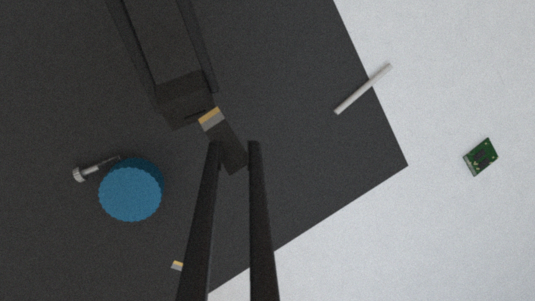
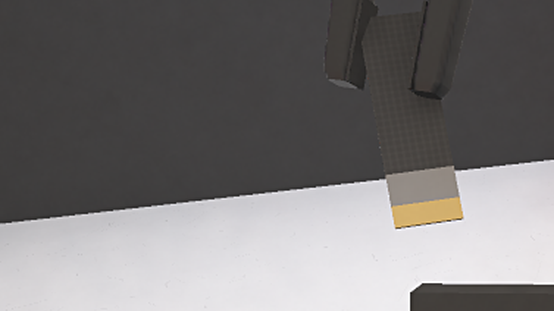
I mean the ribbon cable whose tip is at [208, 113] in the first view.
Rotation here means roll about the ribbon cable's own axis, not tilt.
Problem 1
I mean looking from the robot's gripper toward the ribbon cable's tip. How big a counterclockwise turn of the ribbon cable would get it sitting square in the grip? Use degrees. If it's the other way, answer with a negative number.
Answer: -23
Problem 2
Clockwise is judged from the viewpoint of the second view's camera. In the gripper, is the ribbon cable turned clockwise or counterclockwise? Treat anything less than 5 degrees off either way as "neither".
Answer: clockwise
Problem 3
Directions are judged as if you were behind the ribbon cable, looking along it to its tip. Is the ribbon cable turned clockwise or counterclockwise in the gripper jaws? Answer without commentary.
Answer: counterclockwise
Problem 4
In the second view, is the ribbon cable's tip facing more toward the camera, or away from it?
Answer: toward
